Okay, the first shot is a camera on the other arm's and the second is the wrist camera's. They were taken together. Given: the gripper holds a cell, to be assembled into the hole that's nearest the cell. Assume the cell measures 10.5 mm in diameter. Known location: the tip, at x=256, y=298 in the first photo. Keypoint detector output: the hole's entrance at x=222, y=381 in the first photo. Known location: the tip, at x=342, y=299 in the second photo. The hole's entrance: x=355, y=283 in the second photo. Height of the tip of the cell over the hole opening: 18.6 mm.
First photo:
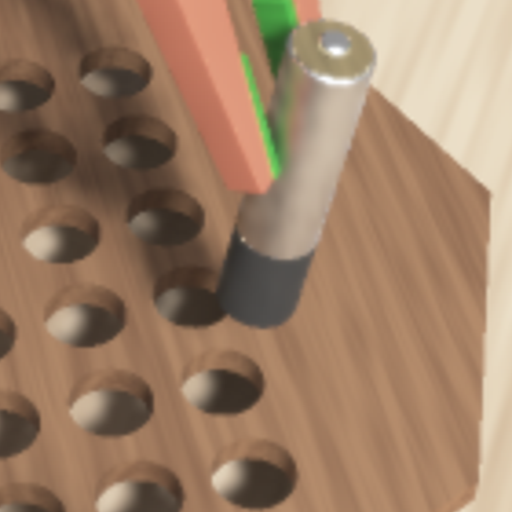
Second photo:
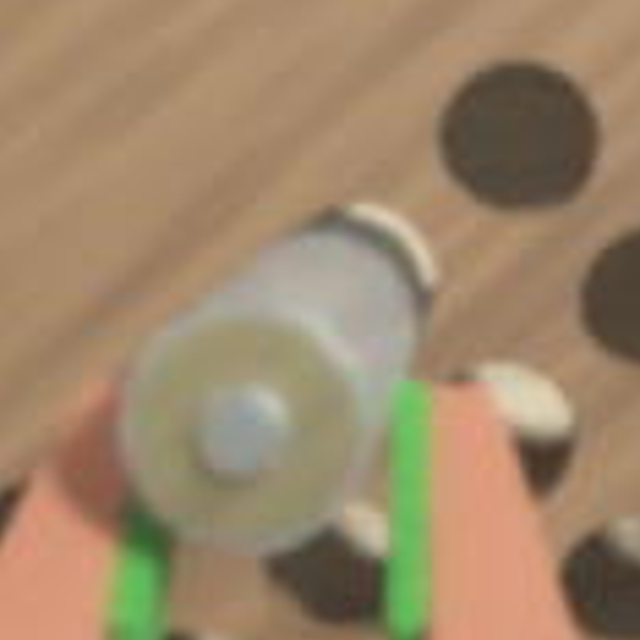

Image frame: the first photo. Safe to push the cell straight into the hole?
Not yet. Swing the cell's tail end 6° left, pivoting on its tip. Move the cell 3 mm left and 1 mm farther from the camera. Then push it straight in.
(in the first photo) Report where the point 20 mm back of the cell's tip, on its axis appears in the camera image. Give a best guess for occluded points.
x=289, y=191
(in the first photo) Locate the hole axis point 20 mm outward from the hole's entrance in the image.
x=235, y=282
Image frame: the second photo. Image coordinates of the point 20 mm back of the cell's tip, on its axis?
x=307, y=346
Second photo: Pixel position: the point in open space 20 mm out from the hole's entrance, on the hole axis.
x=344, y=353
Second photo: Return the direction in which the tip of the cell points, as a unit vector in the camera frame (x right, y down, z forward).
[0.05, -0.14, 0.99]
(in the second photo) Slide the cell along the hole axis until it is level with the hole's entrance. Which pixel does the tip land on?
x=352, y=241
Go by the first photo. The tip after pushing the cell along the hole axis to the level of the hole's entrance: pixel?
x=243, y=389
